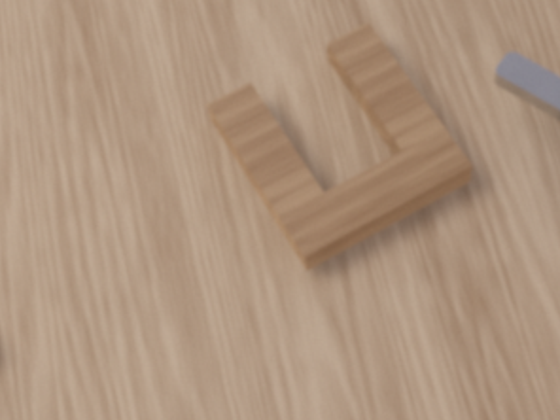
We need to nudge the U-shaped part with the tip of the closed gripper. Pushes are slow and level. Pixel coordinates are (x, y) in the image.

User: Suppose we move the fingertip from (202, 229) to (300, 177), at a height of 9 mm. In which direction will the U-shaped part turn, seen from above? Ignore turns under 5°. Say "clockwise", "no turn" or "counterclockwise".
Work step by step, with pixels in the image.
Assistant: In the image, it goes mostly right.
The center of mass is at (345, 152).
The push's line passes through the center of mass.
Pushing right, through the center of mass, slides it with almost no turn.
Answer: no turn
